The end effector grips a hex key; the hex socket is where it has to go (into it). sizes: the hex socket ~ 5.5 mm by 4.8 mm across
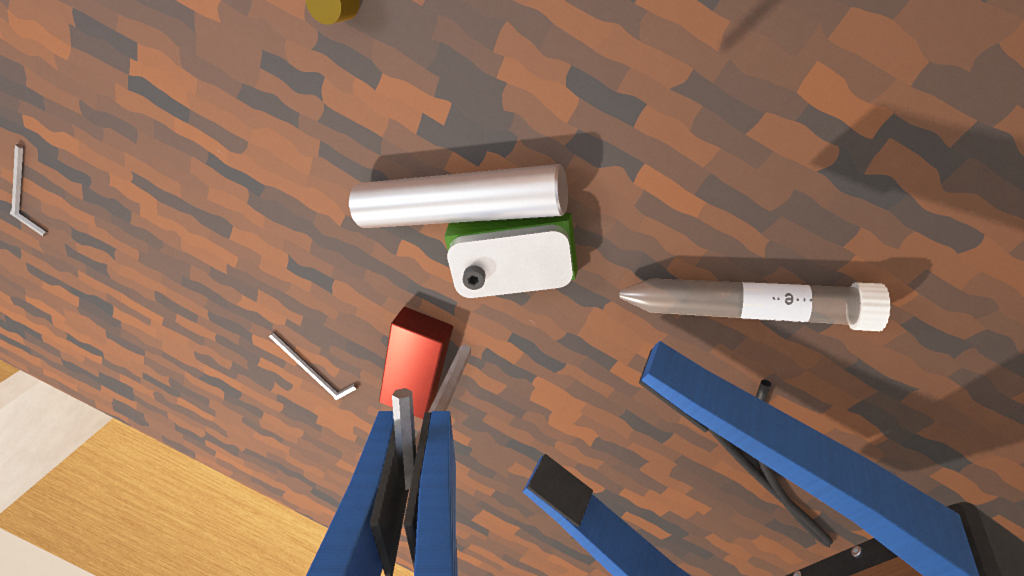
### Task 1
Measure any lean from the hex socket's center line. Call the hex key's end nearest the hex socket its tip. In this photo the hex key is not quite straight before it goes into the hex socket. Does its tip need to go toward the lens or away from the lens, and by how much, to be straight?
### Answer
Toward the lens, 10°
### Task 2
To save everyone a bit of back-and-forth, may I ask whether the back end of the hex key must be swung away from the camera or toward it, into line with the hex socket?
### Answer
Away
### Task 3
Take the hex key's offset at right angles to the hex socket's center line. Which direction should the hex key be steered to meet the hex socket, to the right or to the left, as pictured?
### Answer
It should be steered to the left.
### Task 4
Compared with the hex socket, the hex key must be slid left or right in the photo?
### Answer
Left
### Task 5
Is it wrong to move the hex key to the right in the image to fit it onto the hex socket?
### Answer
Yes
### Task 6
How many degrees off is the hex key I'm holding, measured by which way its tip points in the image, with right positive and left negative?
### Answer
7°
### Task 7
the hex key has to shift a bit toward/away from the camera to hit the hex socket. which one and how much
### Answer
away, 17.3 mm
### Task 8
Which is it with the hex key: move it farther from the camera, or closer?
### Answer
Move it farther from the camera, 17.3 mm.
